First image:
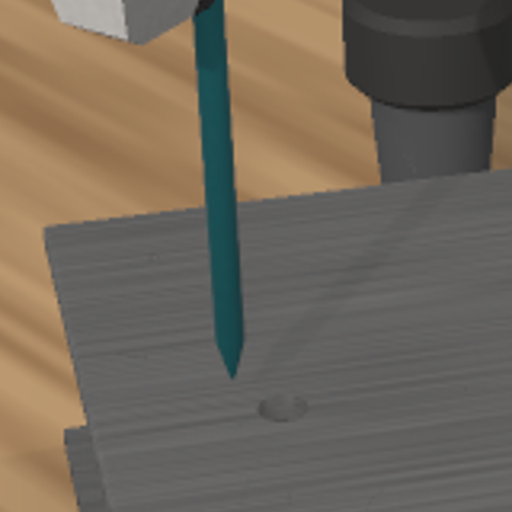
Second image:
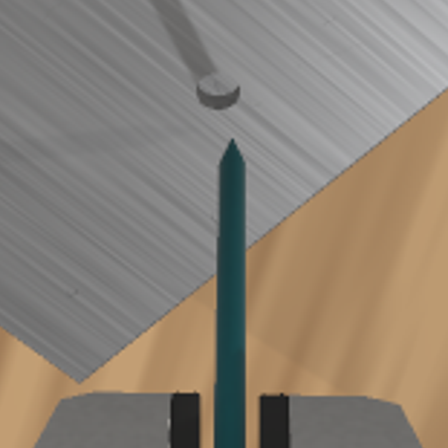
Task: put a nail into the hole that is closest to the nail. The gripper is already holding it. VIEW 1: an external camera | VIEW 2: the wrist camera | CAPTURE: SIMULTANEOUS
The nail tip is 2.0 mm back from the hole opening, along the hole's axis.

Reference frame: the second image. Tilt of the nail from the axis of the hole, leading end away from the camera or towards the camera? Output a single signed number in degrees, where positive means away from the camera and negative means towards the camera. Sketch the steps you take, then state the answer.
Leading end at (232, 140)
30 mm back along its center line: (229, 417)
If it were straight, that would be at (229, 417)
The difference has a component of 0.0 px away from the camera
At about 11.18 px/mm, that's 0.0 / 11.18 = 0.0 mm
Its rear end leans asin(0.0 / 30) = 0° that way
Final answer: 0

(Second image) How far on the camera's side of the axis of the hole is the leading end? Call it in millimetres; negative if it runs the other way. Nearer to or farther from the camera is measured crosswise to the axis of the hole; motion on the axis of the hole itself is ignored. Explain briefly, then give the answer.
The second image: leading end at (232, 140), hole at (217, 91)
The first image: leading end at (232, 378), hole at (283, 408)
Let g be the gap along the axis, d the offset away from the second image's camera, and s the offset to the right in the second image
s ≈ 1.2 mm
In the second image it looks 3.9 mm out along the axis: 0.58 g + 0.81 d - 0.01 s = 3.9
In the first image it looks 2.3 mm out along the axis: 0.85 g + 0.33 d - 0.42 s = 2.3
Solving: g = 2.0 mm, d = 3.4 mm
Final answer: -3.4

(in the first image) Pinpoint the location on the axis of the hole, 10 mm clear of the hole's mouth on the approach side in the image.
(276, 285)

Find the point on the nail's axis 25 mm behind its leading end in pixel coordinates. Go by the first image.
(211, 55)

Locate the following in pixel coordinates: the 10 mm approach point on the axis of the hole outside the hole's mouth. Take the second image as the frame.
(216, 168)

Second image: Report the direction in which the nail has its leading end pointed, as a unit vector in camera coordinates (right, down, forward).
[0.02, -0.43, 0.90]

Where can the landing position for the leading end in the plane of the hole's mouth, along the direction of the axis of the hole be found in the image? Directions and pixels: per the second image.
(232, 125)

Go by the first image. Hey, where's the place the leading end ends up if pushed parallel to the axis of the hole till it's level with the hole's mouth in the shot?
(234, 403)
